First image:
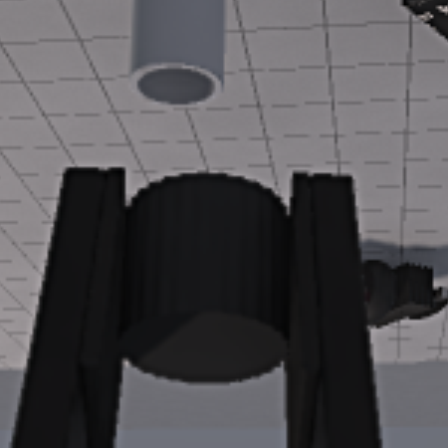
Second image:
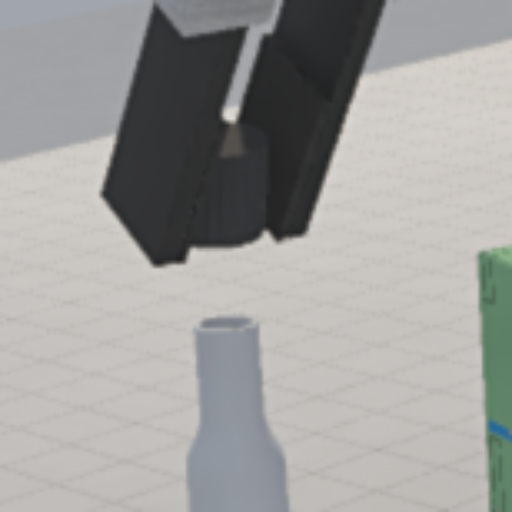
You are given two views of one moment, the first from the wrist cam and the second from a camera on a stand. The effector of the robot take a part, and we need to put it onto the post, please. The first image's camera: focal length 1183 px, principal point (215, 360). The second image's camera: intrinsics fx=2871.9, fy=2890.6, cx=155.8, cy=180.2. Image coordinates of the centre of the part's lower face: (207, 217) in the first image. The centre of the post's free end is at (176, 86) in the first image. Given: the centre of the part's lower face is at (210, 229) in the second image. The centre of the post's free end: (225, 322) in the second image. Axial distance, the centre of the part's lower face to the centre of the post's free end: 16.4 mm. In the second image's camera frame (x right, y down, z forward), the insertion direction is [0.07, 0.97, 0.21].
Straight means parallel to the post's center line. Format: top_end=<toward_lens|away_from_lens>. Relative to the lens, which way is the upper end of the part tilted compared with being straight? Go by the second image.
top_end=toward_lens
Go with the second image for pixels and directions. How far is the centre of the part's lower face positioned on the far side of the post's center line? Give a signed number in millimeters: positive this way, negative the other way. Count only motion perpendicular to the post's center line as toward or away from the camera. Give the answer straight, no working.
-5
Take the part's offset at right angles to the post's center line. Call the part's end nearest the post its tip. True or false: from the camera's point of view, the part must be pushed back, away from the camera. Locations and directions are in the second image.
True
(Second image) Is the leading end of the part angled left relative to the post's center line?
yes
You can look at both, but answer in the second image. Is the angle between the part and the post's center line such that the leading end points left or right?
left
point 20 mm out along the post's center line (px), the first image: (171, 261)
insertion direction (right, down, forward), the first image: [0.02, -0.97, 0.25]
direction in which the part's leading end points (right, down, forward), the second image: [-0.03, 0.93, 0.35]
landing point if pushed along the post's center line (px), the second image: (218, 331)
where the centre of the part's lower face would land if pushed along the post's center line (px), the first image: (211, 71)
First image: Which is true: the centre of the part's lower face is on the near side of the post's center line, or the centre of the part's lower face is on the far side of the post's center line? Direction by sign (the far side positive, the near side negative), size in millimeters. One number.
-4
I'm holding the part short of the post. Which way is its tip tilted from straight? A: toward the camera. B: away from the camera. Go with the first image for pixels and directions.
B
